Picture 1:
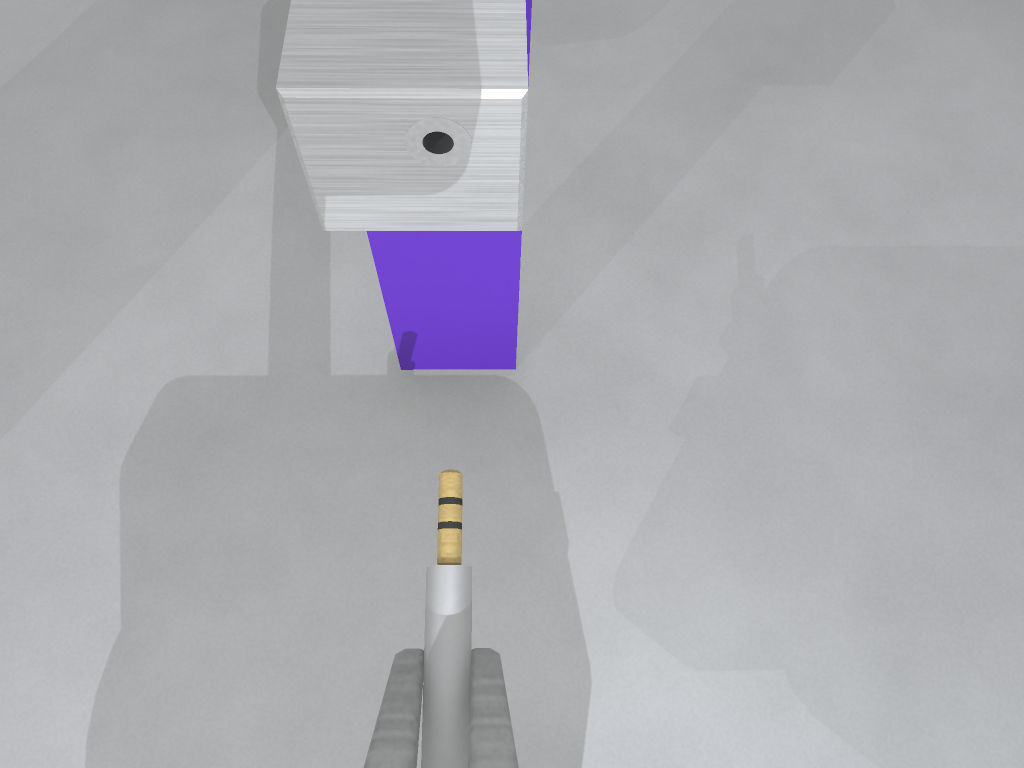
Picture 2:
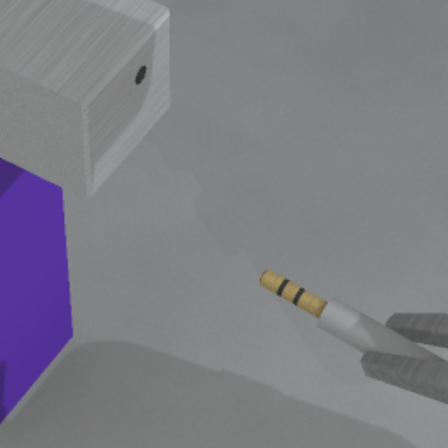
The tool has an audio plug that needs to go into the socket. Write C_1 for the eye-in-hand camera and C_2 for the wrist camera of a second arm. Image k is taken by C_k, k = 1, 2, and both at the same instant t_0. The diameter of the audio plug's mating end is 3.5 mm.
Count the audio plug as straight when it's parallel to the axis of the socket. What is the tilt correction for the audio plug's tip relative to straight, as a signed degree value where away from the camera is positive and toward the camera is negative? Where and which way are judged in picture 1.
+6°
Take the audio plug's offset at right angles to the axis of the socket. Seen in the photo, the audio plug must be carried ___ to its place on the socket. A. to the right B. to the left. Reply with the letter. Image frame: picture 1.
B
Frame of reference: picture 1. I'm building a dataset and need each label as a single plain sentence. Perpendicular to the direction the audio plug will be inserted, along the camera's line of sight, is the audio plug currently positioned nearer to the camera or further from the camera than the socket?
It is positioned further from the camera.
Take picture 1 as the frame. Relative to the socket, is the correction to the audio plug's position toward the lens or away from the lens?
Toward the lens
